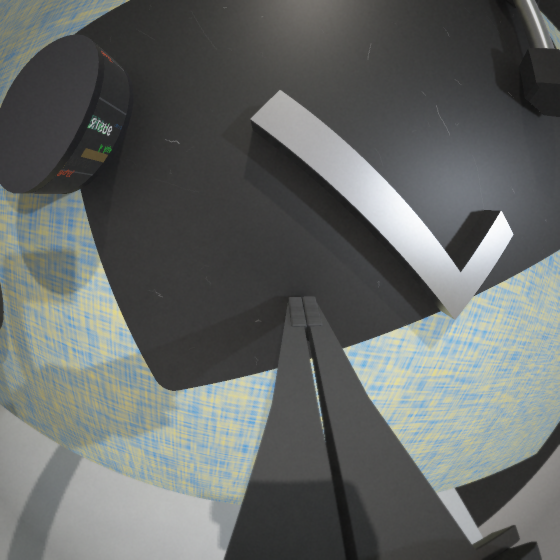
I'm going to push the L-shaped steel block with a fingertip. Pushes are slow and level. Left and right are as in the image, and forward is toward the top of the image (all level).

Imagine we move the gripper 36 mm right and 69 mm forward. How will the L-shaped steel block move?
It slides, and turns clockwise by about 25° (seen from above).

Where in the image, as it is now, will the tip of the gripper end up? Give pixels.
[379, 161]
